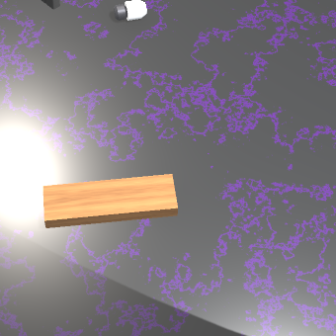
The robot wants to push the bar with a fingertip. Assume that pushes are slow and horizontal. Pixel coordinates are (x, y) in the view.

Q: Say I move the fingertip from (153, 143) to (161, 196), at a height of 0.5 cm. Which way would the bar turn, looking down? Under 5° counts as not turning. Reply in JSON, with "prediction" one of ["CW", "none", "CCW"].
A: {"prediction": "CW"}
